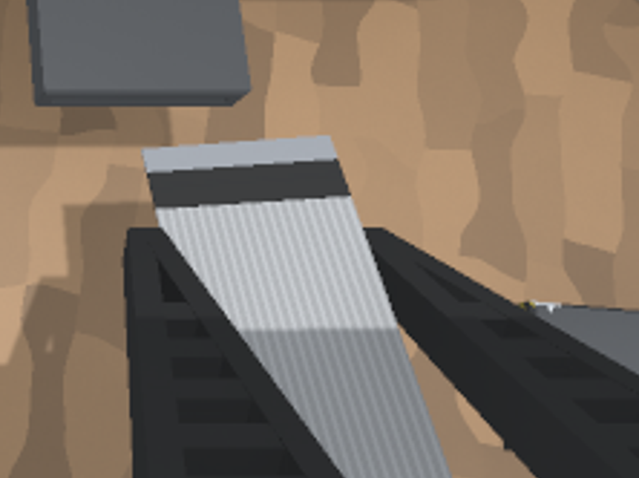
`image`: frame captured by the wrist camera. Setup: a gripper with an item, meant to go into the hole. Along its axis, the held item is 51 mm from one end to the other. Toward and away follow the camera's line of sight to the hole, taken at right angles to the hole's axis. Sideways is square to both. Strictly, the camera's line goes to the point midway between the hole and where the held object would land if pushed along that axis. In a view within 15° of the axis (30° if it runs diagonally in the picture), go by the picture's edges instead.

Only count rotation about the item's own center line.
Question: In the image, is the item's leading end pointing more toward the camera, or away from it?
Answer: away

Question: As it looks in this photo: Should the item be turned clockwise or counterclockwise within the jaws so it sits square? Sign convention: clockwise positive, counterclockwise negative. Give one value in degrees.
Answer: 7

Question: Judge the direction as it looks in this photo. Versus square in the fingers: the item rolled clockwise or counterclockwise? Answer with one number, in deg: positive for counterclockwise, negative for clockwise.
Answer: 7

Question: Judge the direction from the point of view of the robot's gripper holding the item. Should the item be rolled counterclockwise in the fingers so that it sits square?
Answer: no
